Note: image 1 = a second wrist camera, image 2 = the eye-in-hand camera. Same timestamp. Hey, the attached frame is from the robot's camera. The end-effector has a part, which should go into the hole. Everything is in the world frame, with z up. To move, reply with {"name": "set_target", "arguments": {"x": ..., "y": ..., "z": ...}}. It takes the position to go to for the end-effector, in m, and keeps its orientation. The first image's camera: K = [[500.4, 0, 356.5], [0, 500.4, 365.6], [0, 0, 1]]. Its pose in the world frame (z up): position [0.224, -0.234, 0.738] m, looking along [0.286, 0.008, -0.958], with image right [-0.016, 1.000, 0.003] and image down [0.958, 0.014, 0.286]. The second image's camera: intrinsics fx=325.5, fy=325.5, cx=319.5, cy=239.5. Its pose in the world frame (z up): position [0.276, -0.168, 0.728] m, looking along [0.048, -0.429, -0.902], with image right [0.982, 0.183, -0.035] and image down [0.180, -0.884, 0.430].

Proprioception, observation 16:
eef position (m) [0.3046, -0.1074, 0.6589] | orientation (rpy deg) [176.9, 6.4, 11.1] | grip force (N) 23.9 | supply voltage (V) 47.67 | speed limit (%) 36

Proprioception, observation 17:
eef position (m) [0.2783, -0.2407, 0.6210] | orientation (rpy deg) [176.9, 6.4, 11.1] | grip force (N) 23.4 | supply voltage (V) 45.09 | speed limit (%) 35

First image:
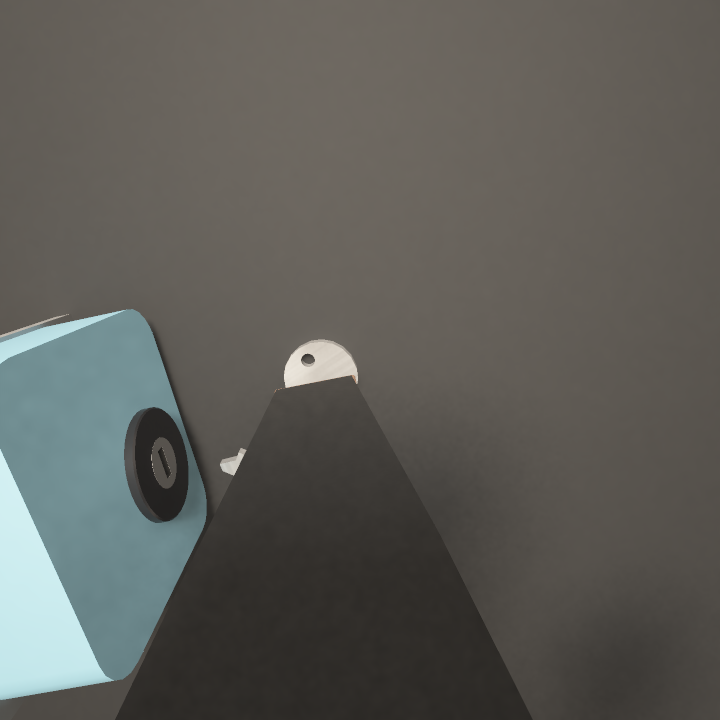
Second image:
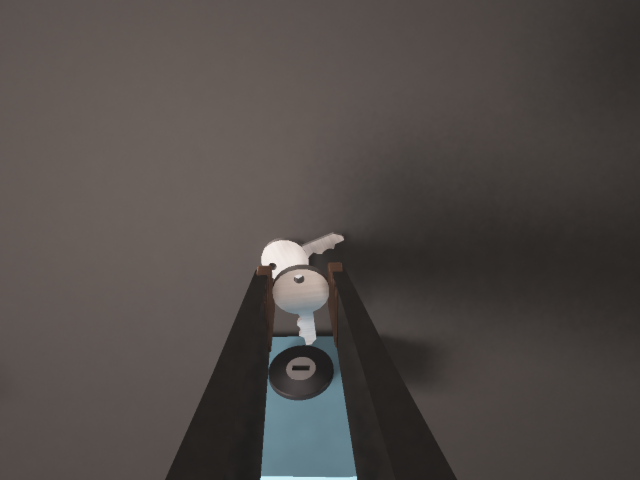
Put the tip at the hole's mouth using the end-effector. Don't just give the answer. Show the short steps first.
Now at [0.2783, -0.2407, 0.6210]
Move by [-0.0009, -0.0146, 0.0006]
x: 0.2783 - 0.0009 = 0.2774
y: -0.2407 - 0.0146 = -0.2553
z: 0.6210 + 0.0006 = 0.6216
So: {"name": "set_target", "arguments": {"x": 0.2774, "y": -0.2553, "z": 0.6216}}
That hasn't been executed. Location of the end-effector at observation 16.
[0.3046, -0.1074, 0.6589]
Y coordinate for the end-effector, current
-0.2407
